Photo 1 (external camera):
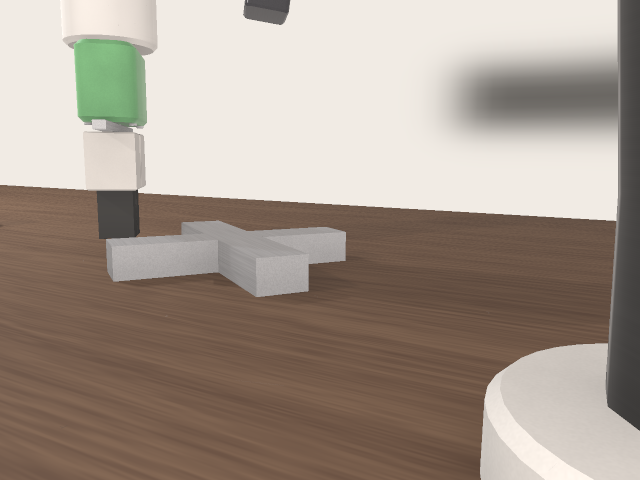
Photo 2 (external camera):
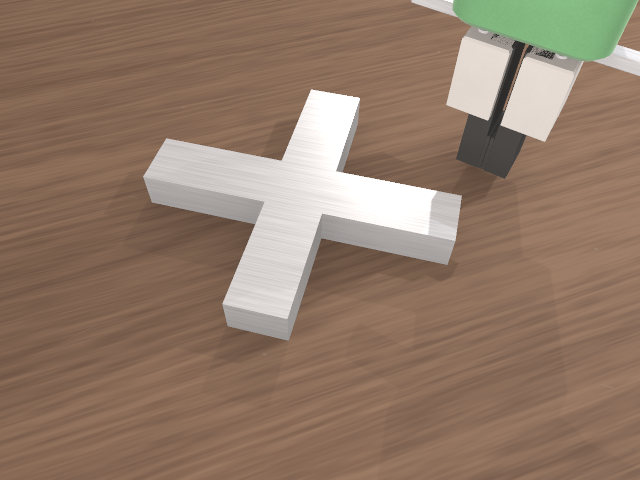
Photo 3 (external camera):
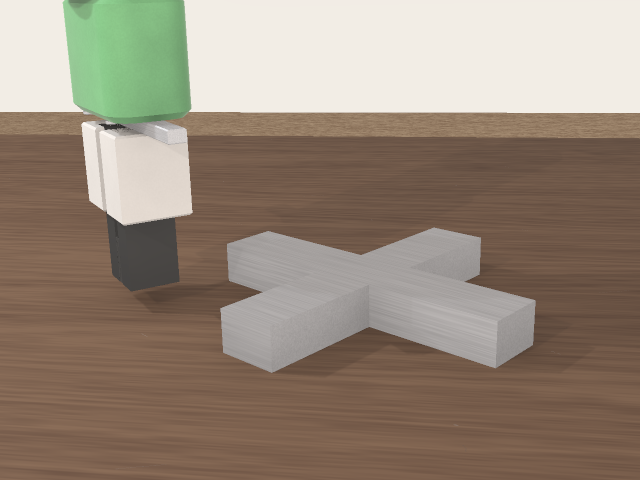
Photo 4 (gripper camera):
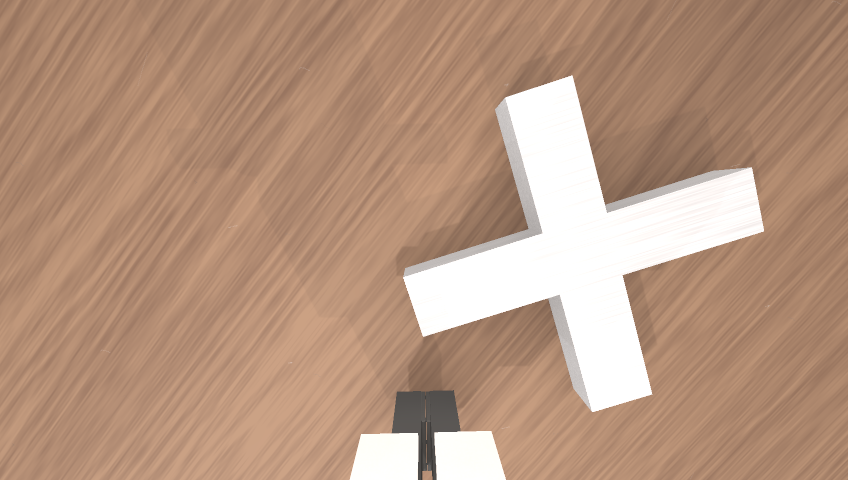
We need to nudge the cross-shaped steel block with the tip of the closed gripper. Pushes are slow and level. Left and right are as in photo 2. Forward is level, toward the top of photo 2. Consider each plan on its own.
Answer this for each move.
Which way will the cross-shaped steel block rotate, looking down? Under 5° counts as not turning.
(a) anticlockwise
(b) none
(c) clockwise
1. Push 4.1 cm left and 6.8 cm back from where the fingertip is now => c
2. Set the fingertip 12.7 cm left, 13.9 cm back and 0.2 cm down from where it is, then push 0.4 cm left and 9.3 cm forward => c
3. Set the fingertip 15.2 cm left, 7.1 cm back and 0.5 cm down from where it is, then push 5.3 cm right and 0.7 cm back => a
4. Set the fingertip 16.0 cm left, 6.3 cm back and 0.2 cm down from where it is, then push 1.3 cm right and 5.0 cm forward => c
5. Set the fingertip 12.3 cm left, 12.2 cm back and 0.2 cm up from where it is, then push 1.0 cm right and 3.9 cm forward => b
